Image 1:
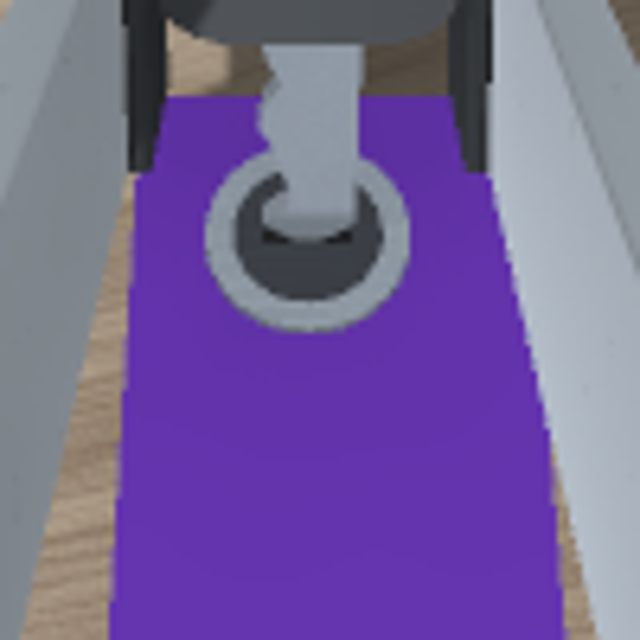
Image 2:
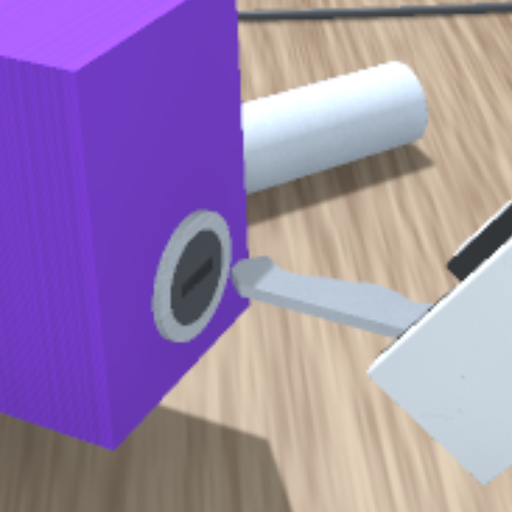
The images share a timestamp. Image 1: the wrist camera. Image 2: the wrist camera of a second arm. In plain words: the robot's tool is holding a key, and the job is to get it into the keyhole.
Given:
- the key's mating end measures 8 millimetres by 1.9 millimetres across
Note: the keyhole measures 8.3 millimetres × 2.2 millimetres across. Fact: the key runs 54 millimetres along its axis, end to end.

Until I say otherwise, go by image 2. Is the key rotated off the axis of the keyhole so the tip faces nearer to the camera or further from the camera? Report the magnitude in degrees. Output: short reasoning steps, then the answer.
If it were straight, the key would be seen about 64° from end-on
It's seen about 64° from end-on
Its rear end leans 64 - 64 = 0°
Answer: 0 degrees
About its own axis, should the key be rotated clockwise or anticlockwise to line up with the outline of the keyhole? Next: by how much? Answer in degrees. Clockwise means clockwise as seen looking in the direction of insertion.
0 degrees
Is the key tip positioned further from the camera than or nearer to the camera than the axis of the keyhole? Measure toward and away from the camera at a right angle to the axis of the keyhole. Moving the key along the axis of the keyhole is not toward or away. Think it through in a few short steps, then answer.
Image 2: tip at [235, 270], keyhole at [197, 277]
Image 1: tip at [307, 230], keyhole at [307, 233]
Let g be the gap along the axis, d the offset away from image 2's camera, and s the offset downward in image 2
s ≈ -2.3 mm
In image 2 it looks 4.9 mm out along the axis: 0.89 g + 0.46 d = 4.9
In image 1 it looks 0.0 mm across the axis (right is positive): -0.79 d + 0.62 s = 0.0
Solving: g = 6.4 mm, d = -1.8 mm
Answer: Nearer
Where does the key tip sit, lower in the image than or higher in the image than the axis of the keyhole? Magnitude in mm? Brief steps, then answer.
Tip at [235, 270], keyhole at [197, 277]
Gap along the axis ≈ 6.4 mm
Pushed straight in, it lands at [195, 259]
Its miss has a component of 16.6 px toward the top of the picture
Scale that way ≈ 7.13 px/mm
Offset = 16.6 / 7.13 = 2.3 mm
Answer: Higher, 2.3 mm
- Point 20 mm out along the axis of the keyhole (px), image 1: [307, 124]
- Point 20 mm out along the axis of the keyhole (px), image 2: [322, 311]
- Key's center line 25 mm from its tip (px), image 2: [399, 314]
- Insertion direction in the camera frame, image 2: [-0.91, -0.17, 0.39]
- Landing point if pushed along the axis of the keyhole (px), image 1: [308, 262]
